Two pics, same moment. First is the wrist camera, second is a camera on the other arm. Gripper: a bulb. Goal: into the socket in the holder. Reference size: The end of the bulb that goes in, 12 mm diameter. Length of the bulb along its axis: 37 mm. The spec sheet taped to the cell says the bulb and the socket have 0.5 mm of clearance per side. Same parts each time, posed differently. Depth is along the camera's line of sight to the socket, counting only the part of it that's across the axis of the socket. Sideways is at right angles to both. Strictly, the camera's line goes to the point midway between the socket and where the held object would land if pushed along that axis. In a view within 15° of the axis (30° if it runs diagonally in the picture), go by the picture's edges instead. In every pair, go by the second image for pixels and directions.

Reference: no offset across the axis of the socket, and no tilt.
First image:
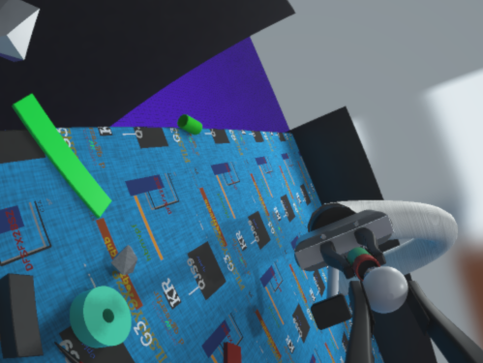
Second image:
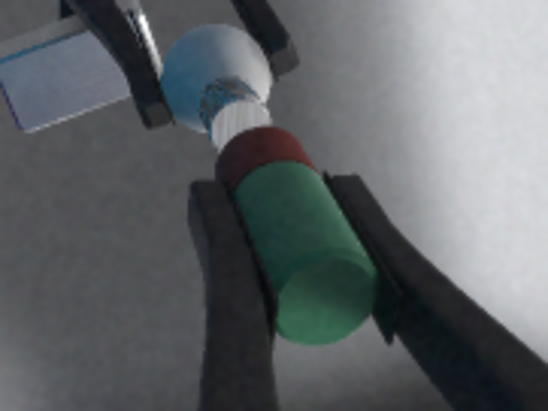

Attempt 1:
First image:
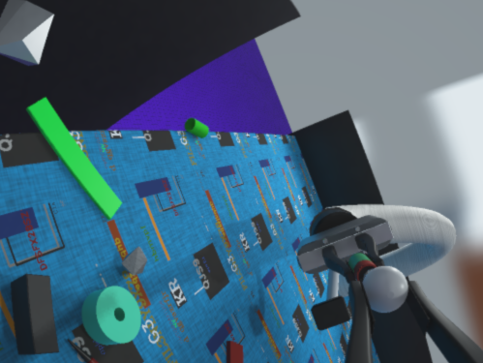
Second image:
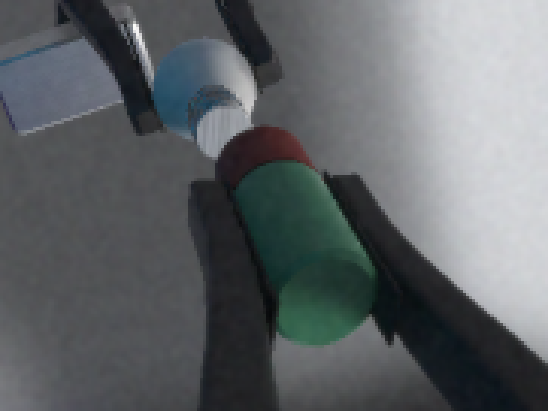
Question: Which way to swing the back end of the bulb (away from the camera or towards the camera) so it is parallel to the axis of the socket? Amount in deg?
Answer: 3 degrees towards

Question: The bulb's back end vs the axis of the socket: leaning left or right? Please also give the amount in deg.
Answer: 0 degrees

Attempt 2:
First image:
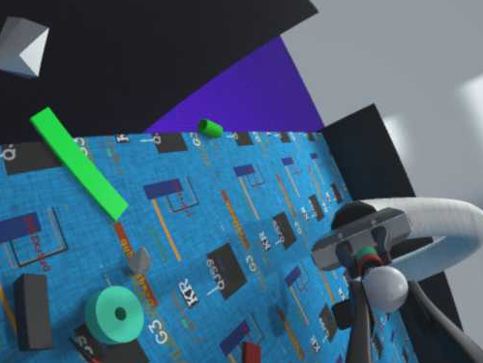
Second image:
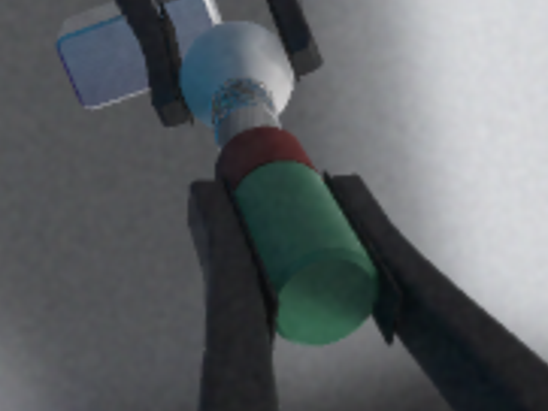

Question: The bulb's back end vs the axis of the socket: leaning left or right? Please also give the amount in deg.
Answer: 7 degrees right

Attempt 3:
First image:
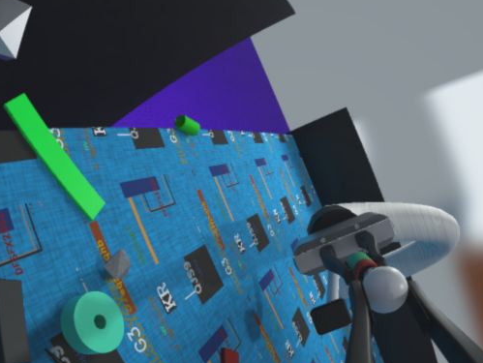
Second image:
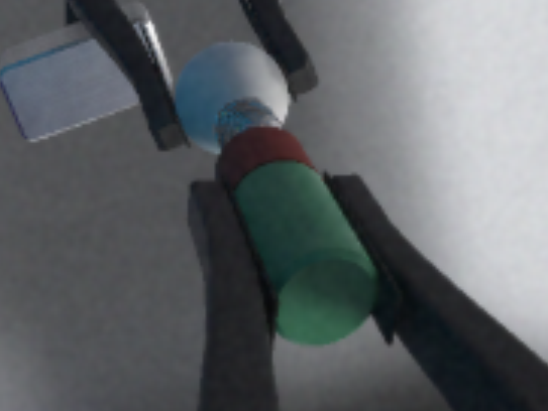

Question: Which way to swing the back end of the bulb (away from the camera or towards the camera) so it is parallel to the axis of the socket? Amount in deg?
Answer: 0 degrees

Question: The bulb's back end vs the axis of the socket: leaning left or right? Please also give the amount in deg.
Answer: 0 degrees

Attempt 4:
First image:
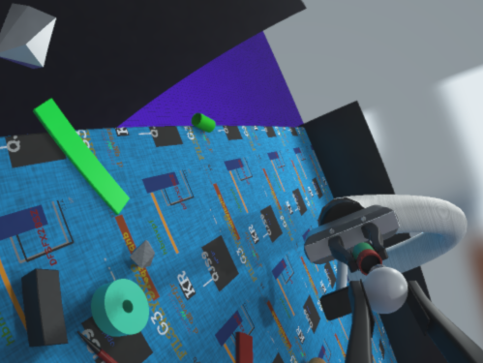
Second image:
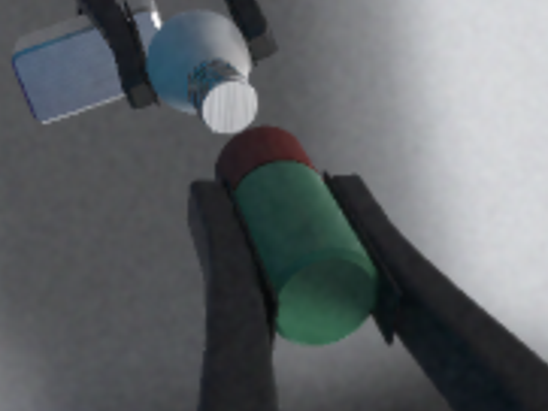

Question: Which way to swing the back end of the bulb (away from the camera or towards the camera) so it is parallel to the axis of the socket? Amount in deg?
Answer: 3 degrees away

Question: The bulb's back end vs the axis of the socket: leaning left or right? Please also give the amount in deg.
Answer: 4 degrees left

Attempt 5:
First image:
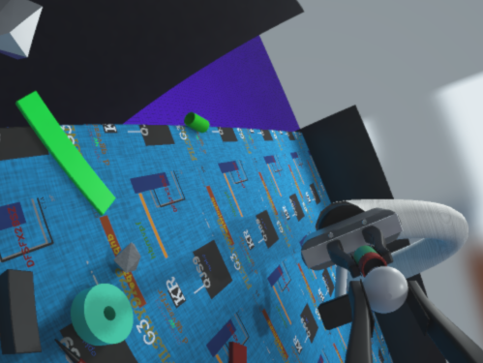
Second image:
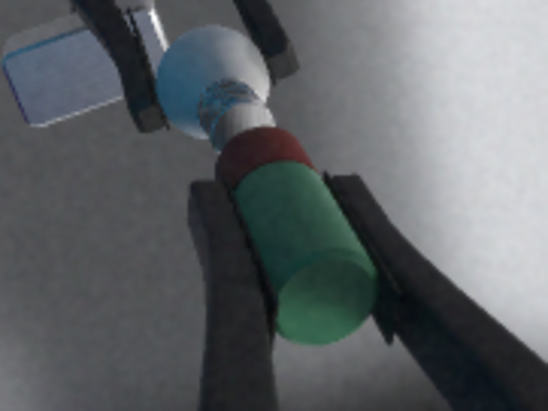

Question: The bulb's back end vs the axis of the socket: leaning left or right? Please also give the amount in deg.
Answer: 2 degrees left
